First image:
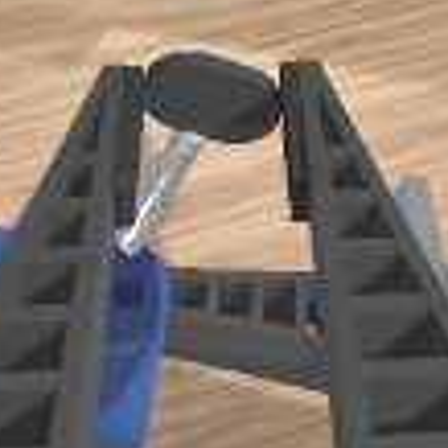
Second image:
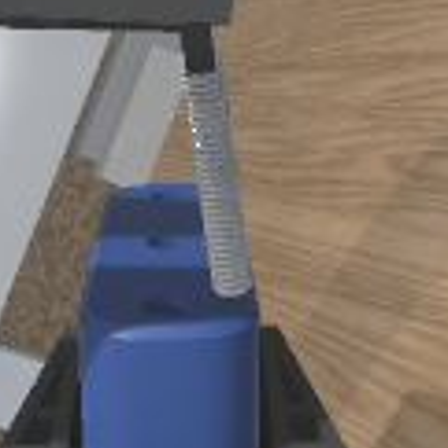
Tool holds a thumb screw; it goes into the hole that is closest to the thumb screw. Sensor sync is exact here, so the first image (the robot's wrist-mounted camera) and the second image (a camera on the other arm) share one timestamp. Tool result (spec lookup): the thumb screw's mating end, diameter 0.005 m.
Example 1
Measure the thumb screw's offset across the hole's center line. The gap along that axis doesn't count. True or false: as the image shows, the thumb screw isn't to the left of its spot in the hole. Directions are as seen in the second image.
True
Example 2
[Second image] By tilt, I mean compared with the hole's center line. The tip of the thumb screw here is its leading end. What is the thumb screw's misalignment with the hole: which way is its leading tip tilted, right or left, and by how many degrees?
Right, 7 degrees
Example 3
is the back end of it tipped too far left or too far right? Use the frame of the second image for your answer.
left
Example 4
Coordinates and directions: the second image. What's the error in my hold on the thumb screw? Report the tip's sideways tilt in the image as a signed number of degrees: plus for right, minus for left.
7°
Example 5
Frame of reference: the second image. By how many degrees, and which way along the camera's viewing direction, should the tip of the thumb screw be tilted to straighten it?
14° toward the camera
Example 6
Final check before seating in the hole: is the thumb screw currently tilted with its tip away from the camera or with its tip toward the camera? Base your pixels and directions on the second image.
It is tilted with its tip 14° away from the camera.
